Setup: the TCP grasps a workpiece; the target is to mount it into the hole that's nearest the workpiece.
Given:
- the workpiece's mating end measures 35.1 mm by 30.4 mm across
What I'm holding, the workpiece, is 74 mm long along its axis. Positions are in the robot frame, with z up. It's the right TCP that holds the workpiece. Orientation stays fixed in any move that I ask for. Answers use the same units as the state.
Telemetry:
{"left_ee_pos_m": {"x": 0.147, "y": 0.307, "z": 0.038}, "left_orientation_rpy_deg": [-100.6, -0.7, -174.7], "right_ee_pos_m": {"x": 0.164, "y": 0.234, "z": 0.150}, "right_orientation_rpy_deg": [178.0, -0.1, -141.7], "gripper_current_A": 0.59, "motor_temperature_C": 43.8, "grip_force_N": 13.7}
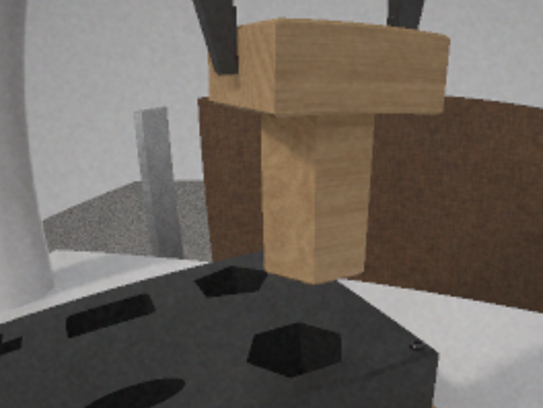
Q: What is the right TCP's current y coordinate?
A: 0.234 m
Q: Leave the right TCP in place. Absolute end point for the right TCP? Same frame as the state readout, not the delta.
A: {"x": 0.164, "y": 0.234, "z": 0.150}
